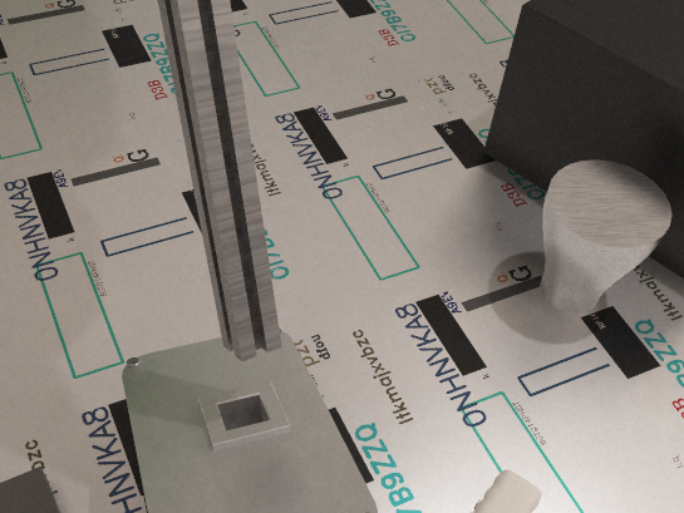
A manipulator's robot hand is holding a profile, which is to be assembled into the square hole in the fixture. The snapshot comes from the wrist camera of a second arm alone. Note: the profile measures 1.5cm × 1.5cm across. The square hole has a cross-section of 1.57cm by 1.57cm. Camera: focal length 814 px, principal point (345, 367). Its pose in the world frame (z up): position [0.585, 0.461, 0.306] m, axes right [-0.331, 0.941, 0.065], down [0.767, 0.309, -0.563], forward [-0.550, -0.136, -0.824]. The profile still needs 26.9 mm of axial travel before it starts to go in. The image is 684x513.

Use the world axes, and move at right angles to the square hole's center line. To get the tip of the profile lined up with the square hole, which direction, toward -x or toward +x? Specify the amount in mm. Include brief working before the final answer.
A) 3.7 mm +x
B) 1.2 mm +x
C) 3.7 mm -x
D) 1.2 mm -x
Move to the right ≈ -6.5 mm, along [-0.50, 0.86, 0.05]
Move further from the camera ≈ -0.6 mm, along [-0.82, -0.46, -0.34]
x: -6.5 × -0.5 + -0.6 × -0.82 = 3.7 mm
Final answer: A

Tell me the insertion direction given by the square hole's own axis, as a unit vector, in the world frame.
[0.27, 0.21, -0.94]

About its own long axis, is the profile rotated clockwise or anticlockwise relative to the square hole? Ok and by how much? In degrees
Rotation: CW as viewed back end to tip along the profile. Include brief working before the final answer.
Across its tip, its midline runs from (232, 353) to (271, 339)
Matched to the square hole, that would run from (230, 351) to (273, 341)
So it's rolled about 14° anticlockwise
Final answer: anticlockwise, 14 degrees

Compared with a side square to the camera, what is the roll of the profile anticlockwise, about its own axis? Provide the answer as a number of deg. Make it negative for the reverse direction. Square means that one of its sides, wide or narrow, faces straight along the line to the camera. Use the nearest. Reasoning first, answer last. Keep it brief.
Across its tip, its midline runs from (232, 353) to (271, 339)
Square to the camera, that would run from (230, 350) to (274, 342)
So it's rolled about 22° anticlockwise
Final answer: 22

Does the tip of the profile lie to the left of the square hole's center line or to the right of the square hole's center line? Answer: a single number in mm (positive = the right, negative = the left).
6.5

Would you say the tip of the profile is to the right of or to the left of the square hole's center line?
right

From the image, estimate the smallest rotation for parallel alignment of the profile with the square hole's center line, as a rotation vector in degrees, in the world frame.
[-5, 6, 0]

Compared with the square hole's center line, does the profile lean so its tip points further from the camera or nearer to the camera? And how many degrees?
nearer, 7 degrees

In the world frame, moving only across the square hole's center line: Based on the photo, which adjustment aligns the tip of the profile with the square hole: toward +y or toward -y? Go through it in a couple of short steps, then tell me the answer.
Move to the right ≈ -6.5 mm, along [-0.50, 0.86, 0.05]
Move further from the camera ≈ -0.6 mm, along [-0.82, -0.46, -0.34]
y: -6.5 × 0.86 + -0.6 × -0.46 = -5.3 mm
Final answer: -y

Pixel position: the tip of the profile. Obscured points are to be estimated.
(252, 346)

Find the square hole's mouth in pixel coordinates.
(242, 411)

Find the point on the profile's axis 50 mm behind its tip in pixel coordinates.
(228, 205)

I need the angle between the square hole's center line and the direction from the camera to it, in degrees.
51 degrees

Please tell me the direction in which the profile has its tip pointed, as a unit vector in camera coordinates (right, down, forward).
[0.09, 0.87, 0.49]

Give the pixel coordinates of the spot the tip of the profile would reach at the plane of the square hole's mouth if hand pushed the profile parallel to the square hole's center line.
(260, 407)

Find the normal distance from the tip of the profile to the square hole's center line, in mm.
6.6 mm
